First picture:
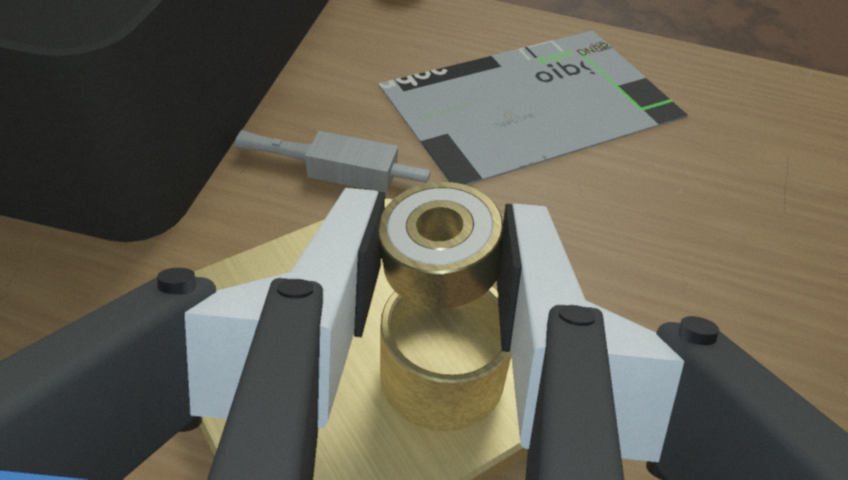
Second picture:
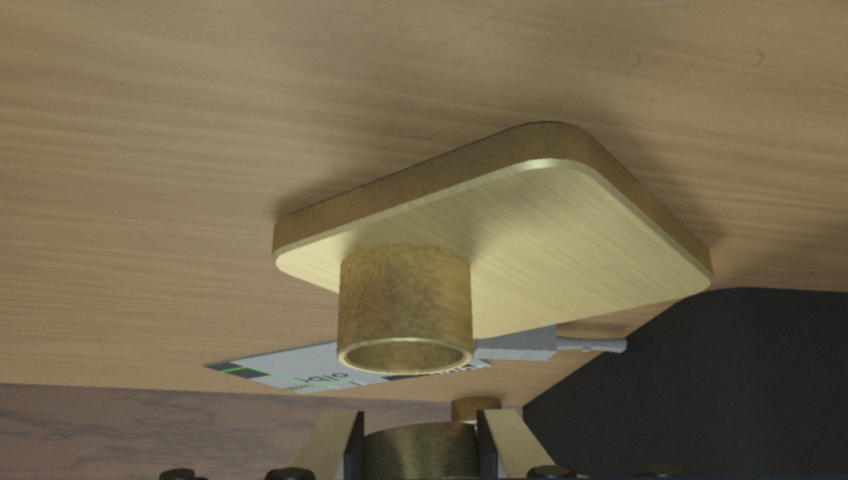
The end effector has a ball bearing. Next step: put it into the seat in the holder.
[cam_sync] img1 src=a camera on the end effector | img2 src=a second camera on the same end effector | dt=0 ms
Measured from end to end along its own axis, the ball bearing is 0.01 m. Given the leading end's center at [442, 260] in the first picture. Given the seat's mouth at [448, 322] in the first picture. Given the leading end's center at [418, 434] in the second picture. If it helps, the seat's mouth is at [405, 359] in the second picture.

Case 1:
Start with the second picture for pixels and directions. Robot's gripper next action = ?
Tilt the ball bearing's rear end 6° to the left, pivoting on its leading end. Shift the ball bearing 2.5 mm to the left and 3.8 mm nearer to the camera. Then guide it straight in.
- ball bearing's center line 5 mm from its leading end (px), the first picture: [441, 242]
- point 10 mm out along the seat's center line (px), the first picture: [452, 290]
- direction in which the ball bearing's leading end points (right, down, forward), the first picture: [0.06, 0.67, 0.74]
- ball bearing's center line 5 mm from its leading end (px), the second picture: [421, 460]
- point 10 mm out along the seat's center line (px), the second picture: [405, 410]
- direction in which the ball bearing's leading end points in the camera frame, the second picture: [-0.11, -0.91, 0.41]
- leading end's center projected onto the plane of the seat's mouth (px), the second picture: [417, 363]
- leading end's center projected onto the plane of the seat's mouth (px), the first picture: [437, 305]
